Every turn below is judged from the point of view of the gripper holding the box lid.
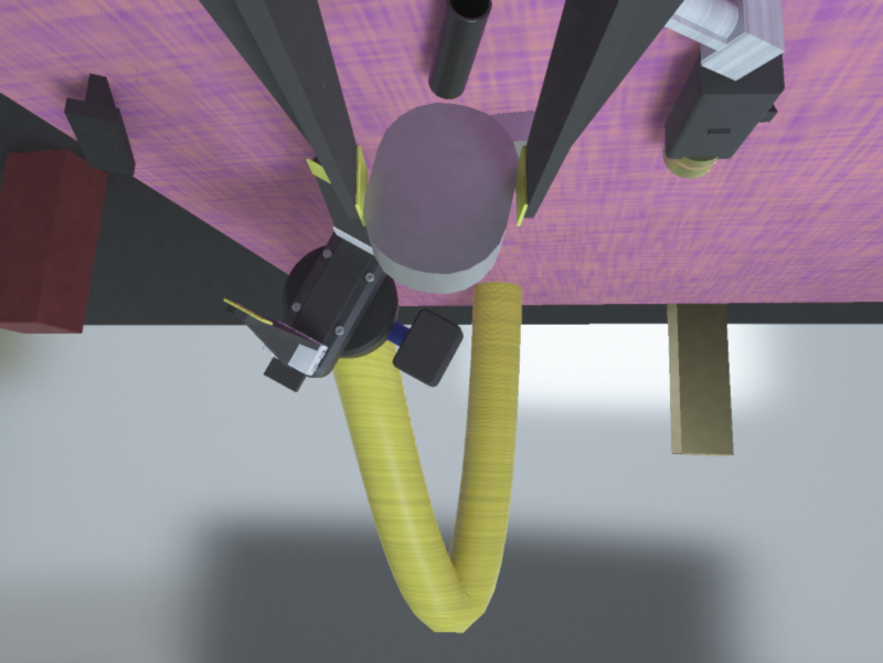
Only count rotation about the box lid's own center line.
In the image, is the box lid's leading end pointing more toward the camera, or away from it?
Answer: away

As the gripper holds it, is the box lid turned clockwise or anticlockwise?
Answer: clockwise
